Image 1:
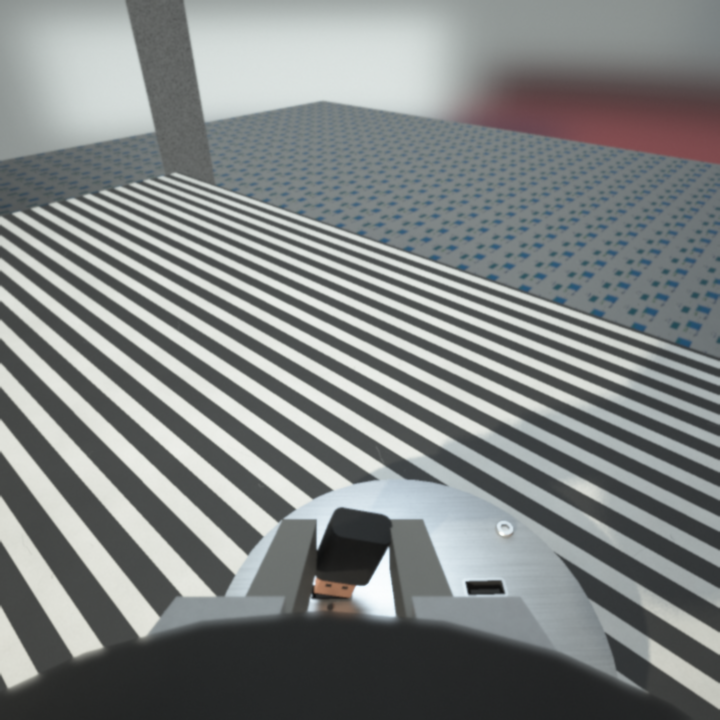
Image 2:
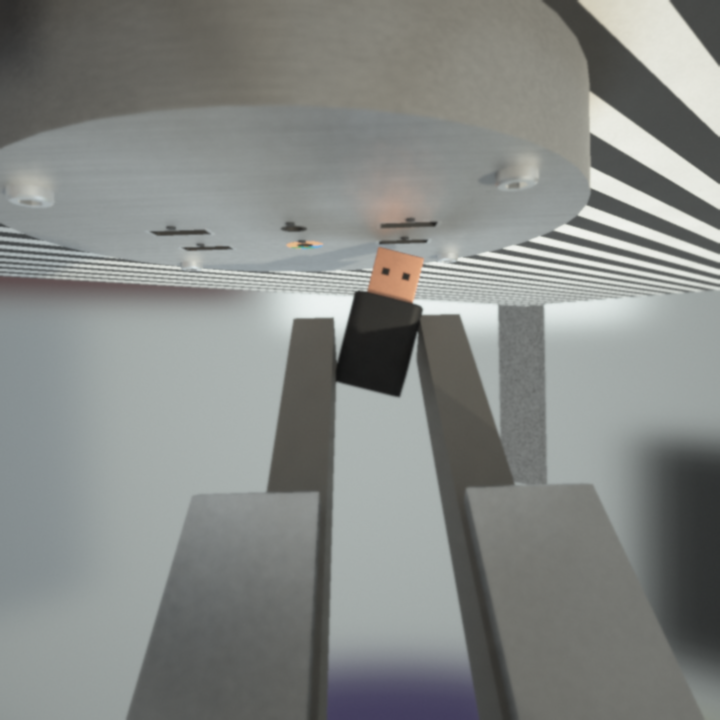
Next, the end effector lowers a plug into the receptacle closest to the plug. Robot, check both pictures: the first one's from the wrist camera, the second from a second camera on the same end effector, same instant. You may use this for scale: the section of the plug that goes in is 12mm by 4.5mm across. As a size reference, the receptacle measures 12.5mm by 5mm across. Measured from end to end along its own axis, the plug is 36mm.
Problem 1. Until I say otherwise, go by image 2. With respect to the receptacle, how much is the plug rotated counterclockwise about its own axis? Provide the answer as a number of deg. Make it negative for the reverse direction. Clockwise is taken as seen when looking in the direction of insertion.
-2

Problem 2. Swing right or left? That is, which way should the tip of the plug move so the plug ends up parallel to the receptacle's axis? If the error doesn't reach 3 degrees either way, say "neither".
Left

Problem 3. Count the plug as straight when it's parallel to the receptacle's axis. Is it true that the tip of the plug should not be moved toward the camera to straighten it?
No

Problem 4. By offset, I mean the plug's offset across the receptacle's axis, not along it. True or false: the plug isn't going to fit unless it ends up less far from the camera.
False
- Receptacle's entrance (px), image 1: (330, 591)
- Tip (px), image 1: (332, 588)
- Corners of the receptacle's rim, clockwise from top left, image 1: (311, 585), (349, 584), (349, 598), (311, 599)
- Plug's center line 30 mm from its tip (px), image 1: (357, 536)
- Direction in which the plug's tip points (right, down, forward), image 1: [-0.27, 0.77, 0.58]
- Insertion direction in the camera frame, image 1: [0.00, 0.80, 0.60]
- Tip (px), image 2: (400, 253)
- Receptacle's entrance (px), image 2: (403, 241)
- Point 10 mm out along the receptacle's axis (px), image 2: (404, 280)
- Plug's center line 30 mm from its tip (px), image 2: (372, 366)
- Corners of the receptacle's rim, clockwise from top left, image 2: (379, 240), (428, 238), (426, 243), (379, 244)
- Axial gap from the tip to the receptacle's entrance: 3 mm
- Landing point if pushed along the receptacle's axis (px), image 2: (400, 241)
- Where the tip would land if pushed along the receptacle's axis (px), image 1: (333, 593)

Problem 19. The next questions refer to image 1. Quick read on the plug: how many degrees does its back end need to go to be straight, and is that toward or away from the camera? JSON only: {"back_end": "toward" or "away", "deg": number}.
{"back_end": "away", "deg": 2}

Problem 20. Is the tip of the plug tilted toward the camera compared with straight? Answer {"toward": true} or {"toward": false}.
{"toward": false}
